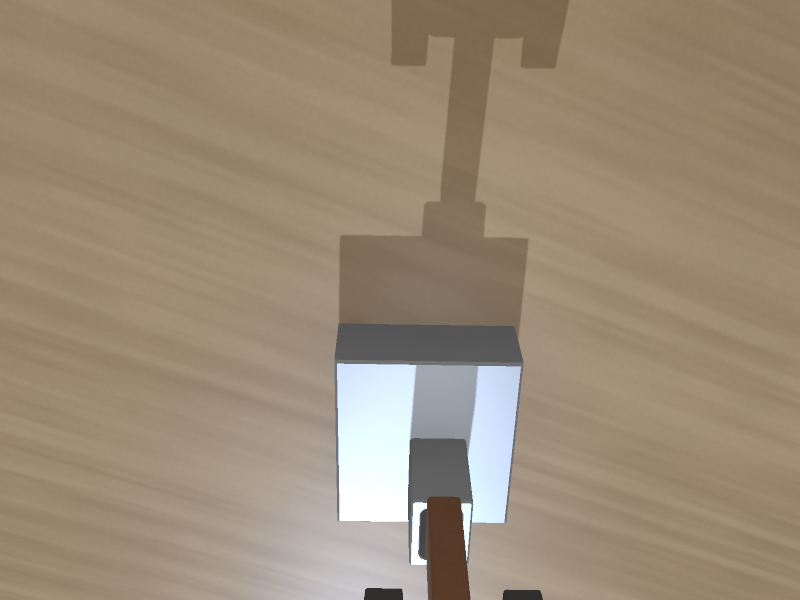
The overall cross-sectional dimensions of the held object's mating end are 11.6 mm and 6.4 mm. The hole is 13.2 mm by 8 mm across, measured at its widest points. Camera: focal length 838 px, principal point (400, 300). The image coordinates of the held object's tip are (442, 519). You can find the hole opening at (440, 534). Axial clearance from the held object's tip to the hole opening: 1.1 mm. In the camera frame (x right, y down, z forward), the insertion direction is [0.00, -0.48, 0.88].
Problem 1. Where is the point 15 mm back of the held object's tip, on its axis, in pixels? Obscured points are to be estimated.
(447, 579)
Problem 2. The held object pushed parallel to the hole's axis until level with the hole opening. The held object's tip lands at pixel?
(442, 515)
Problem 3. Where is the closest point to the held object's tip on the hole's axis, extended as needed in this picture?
(440, 538)
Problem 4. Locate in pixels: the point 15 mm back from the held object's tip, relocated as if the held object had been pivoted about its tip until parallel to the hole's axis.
(447, 579)
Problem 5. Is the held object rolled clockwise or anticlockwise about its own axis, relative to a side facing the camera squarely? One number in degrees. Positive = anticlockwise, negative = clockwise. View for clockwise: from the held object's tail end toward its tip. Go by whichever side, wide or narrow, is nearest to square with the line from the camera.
-6
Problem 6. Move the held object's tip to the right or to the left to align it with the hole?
left
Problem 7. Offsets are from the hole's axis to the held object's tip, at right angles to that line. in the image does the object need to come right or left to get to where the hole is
left
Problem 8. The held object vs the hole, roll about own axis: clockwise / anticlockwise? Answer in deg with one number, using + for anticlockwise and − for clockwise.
0
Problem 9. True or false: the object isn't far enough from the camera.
True
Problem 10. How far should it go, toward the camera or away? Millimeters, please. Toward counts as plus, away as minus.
-4.9 mm
